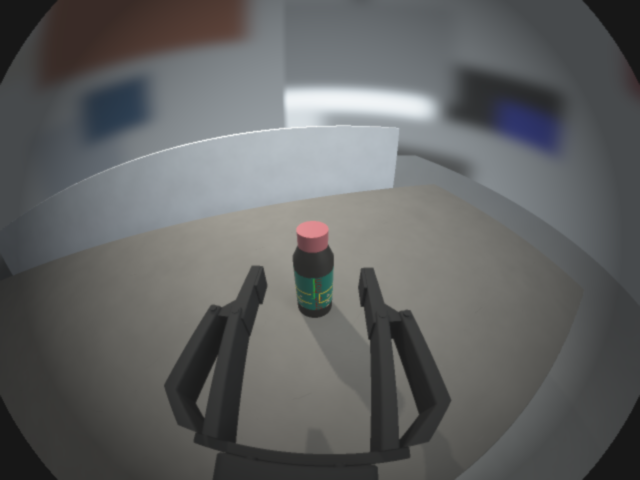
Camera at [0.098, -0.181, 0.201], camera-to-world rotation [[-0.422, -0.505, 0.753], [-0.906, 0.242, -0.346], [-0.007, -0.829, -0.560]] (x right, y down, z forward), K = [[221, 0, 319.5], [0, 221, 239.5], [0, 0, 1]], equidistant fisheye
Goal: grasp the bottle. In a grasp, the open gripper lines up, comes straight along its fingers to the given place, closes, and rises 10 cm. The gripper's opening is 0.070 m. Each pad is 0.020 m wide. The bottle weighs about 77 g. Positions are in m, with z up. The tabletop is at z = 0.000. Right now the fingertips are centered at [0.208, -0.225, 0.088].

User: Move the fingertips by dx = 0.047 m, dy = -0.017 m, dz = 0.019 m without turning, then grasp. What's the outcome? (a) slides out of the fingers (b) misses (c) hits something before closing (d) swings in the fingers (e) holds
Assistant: e

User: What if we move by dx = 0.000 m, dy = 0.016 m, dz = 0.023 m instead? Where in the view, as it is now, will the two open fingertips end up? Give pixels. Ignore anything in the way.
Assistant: [238, 257] and [342, 259]

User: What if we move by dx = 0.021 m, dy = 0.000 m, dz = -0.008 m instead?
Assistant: [261, 267] and [344, 269]

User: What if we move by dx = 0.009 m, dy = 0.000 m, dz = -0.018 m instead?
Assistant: [266, 285] and [351, 287]

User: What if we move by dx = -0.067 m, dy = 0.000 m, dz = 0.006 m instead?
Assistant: [296, 345] and [421, 341]
